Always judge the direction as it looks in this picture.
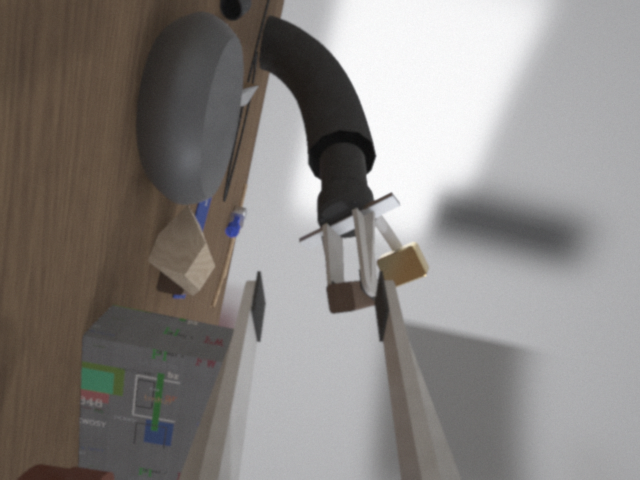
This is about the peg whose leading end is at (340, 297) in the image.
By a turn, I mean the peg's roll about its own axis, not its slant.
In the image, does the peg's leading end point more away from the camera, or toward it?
toward

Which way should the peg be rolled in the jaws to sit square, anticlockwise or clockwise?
anticlockwise

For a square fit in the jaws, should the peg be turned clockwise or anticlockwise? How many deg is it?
anticlockwise, 12 degrees
